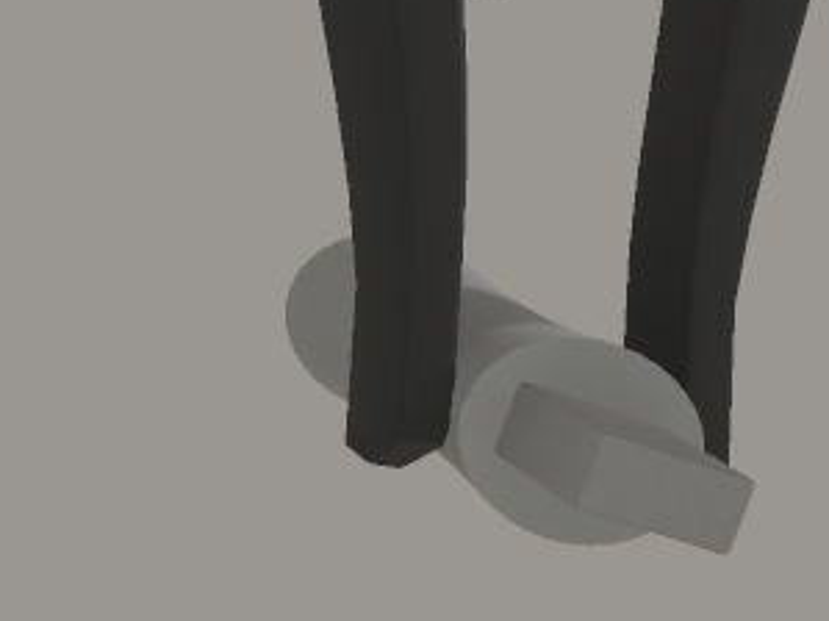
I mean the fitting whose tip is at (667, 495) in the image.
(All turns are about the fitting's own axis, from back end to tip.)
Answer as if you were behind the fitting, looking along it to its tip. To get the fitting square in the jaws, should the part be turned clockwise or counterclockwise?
clockwise
